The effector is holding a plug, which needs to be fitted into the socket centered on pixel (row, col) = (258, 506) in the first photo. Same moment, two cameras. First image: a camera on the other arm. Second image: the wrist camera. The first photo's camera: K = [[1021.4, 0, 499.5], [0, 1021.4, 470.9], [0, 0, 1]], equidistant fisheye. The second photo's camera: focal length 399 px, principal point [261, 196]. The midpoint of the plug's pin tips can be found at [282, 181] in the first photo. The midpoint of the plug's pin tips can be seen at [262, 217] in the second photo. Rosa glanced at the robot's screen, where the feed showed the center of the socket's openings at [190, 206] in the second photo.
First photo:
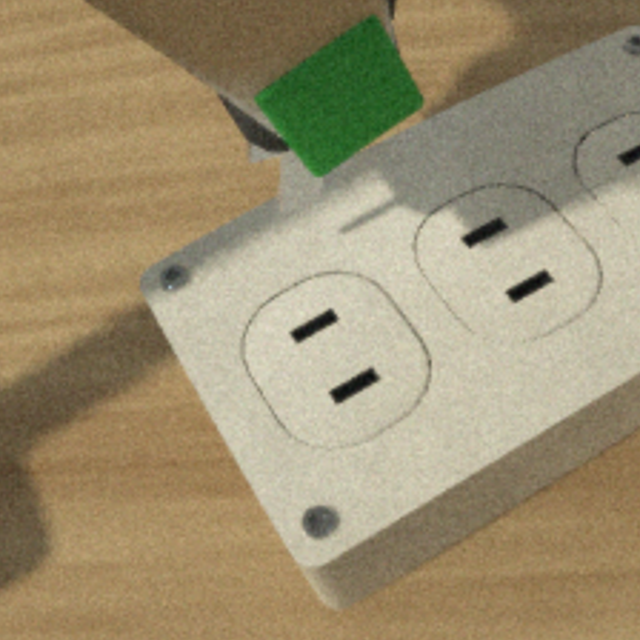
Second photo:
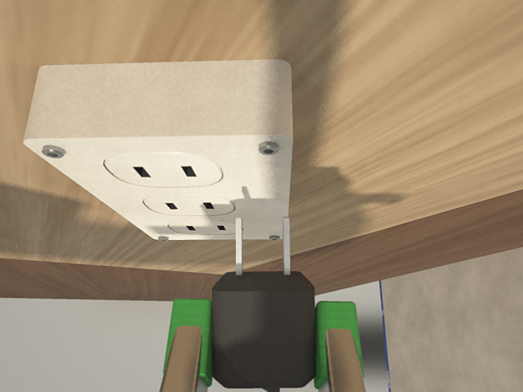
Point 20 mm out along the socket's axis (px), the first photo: [502, 173]
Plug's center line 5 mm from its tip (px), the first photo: [284, 157]
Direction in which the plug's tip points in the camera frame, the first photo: [-0.19, 0.54, 0.82]
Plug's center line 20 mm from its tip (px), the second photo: [263, 291]
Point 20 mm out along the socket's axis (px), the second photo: [186, 264]
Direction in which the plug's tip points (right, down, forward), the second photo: [-0.01, -1.00, 0.06]
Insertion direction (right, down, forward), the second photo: [0.00, -0.95, 0.32]
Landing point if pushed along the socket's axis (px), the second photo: [262, 179]
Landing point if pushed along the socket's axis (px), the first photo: [296, 224]

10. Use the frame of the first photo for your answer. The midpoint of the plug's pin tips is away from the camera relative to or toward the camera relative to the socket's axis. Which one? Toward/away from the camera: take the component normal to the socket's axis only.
Away

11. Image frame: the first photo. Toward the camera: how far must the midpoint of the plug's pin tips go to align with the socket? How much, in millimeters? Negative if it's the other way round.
15.1

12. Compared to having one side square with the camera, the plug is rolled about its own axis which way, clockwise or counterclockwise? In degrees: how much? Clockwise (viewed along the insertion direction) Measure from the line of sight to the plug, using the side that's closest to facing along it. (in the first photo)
24.9° counterclockwise

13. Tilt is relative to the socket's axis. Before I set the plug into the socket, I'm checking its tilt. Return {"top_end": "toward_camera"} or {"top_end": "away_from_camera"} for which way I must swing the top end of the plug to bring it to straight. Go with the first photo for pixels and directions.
{"top_end": "toward_camera"}

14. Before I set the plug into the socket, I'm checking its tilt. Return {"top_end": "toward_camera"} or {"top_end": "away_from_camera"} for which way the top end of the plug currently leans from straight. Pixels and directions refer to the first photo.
{"top_end": "away_from_camera"}

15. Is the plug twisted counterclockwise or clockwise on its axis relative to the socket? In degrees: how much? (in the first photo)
2.4° clockwise

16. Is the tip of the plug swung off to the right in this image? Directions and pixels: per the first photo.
No.

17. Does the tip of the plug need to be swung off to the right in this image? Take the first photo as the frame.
Yes.

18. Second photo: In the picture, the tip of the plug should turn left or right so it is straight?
right
